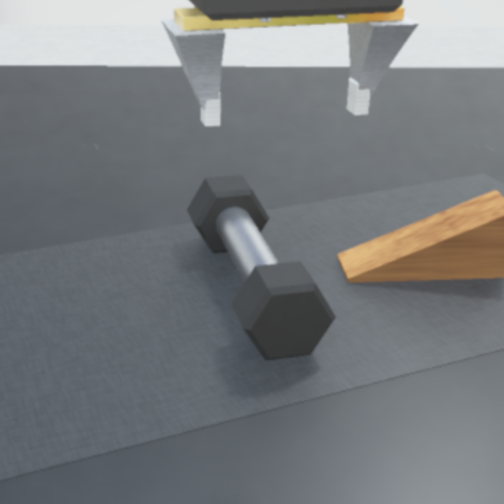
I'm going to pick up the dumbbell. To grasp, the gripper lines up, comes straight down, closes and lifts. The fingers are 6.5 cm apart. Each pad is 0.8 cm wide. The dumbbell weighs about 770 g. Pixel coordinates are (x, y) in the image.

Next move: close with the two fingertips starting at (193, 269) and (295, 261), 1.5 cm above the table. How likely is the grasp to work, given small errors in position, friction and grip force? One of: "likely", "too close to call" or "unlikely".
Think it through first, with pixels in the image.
Way in: clear.
The fingers overlap it by 2.0 cm from their tips.
Width at the pads: 2.3 cm
Once gripped, the pads press on it head-on.
Weight: about 770 g
Center of mass: (252, 256), 0.4 cm horizontally from the middle of where it's gripped
The pads can hold that.
Answer: likely
